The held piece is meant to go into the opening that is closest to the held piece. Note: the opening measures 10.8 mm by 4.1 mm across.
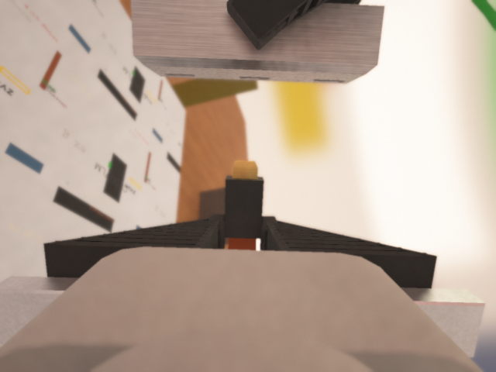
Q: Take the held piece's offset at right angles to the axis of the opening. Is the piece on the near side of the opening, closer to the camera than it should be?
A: Yes

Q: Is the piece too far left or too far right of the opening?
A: left
